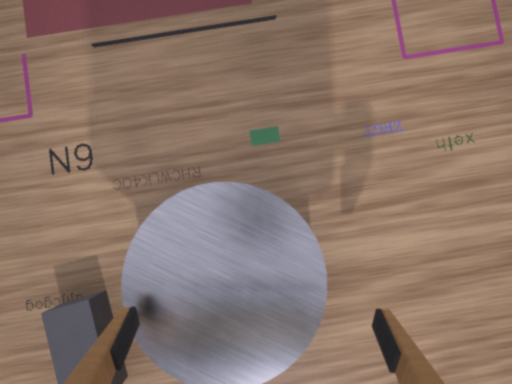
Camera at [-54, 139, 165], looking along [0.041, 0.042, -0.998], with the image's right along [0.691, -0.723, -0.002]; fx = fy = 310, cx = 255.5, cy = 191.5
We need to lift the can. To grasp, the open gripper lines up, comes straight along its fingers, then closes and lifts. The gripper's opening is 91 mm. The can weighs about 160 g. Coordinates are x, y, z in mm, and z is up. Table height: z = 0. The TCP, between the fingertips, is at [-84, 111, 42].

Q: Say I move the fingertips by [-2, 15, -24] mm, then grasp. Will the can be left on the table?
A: No

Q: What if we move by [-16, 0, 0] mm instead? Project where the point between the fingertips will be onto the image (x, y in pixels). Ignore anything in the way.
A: [226, 346]

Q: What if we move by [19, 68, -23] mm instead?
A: [179, 167]
